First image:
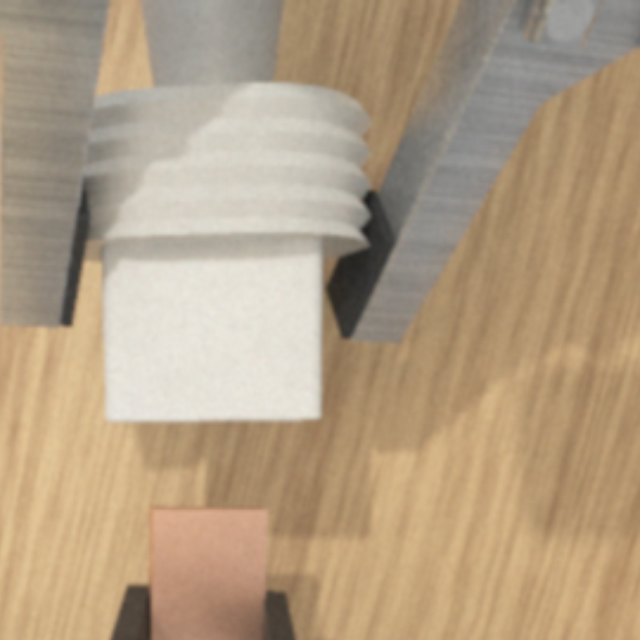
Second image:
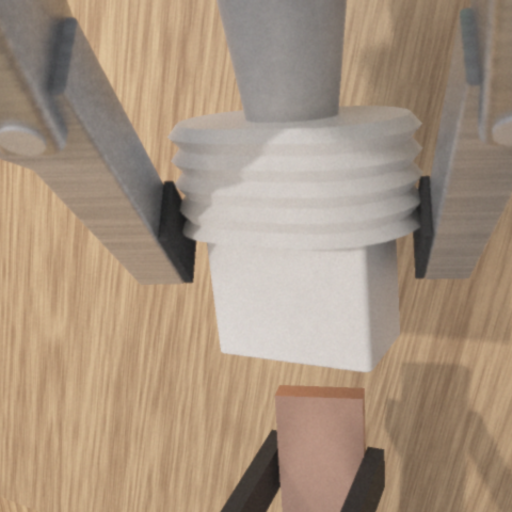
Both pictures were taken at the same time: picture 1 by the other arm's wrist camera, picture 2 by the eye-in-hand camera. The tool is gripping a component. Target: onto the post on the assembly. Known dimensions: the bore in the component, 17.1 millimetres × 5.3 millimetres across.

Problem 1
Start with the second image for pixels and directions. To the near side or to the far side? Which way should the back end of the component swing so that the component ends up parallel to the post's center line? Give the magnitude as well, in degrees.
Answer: 0 degrees

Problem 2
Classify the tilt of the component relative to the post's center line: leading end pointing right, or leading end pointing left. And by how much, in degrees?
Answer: Right, 2 degrees
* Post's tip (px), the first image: (208, 508)
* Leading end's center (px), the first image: (216, 419)
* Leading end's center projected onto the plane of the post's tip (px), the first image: (214, 512)
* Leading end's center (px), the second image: (311, 343)
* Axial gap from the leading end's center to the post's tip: 0.0121 m
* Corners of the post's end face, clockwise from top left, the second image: (279, 384), (364, 388), (362, 399), (274, 395)
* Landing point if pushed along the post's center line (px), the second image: (314, 407)

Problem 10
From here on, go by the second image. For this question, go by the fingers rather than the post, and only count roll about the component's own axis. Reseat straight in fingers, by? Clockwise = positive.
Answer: -22°

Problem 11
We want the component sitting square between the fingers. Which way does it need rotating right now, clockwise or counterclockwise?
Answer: It needs rotating counterclockwise, by 22°.
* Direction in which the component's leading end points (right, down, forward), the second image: [0.06, 0.94, 0.33]

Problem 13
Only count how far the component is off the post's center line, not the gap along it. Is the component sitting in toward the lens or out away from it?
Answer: in

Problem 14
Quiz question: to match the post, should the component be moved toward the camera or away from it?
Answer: Away from it

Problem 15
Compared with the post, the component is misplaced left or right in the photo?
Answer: Left

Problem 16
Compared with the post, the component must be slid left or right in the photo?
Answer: Right
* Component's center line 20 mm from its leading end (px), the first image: (214, 261)
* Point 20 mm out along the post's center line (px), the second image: (316, 288)
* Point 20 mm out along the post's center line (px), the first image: (212, 360)
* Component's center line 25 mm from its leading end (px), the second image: (299, 198)

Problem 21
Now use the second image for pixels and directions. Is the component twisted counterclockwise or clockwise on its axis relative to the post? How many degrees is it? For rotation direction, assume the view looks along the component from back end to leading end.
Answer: Clockwise, 16 degrees
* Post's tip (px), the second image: (320, 391)

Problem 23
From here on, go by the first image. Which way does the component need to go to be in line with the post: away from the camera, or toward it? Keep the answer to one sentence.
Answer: It needs to go away from the camera.
